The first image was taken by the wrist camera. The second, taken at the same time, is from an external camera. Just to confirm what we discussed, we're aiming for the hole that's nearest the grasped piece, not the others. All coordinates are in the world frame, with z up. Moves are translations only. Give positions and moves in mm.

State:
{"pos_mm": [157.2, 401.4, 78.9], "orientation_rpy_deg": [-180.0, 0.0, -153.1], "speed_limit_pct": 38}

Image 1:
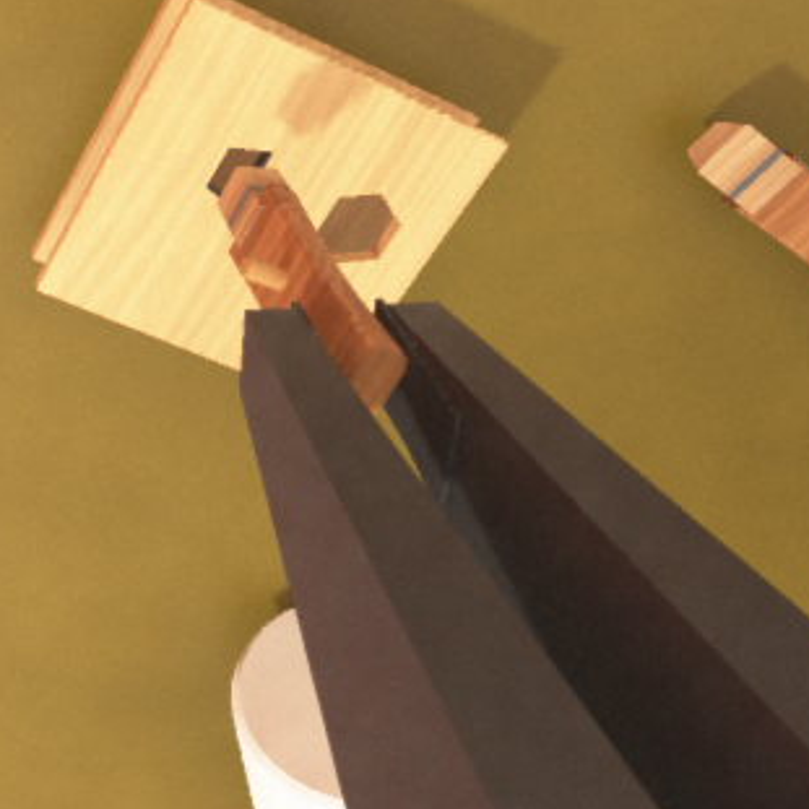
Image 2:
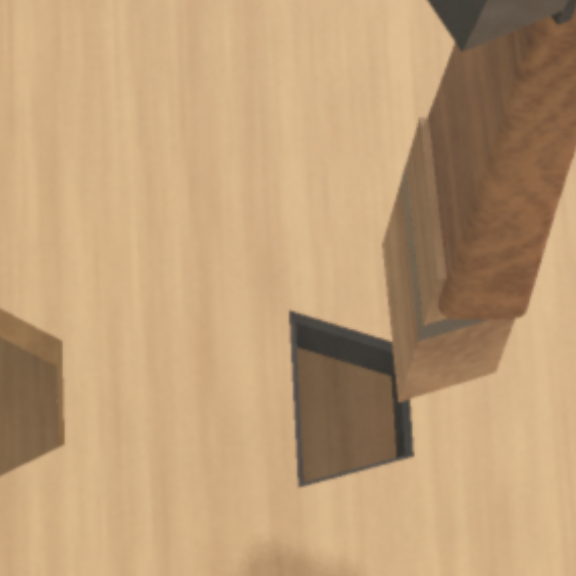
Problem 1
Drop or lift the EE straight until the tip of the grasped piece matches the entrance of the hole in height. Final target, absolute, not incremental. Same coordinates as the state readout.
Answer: [157.2, 401.4, 65.1]
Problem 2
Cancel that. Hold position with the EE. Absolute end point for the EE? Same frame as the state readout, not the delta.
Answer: [157.2, 401.4, 78.9]
